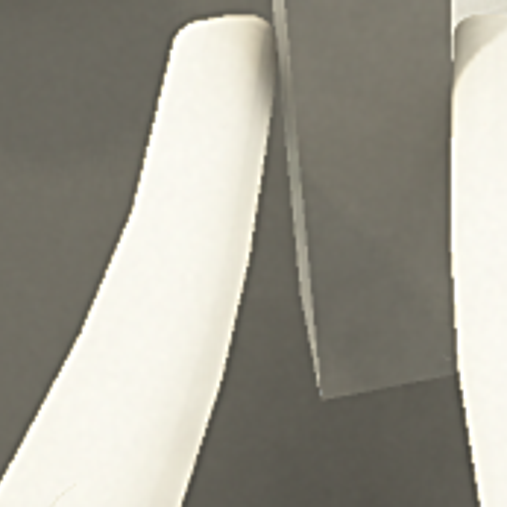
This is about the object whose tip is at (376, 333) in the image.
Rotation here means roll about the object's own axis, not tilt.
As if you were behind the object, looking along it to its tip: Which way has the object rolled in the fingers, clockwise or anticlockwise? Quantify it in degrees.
Anticlockwise, 13°

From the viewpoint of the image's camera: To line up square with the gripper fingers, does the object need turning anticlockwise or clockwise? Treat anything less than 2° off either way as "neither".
Clockwise

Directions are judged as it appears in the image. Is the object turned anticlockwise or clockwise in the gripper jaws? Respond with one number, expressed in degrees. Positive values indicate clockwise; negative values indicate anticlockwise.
-13

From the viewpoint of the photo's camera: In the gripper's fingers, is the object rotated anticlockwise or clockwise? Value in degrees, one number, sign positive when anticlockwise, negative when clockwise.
13
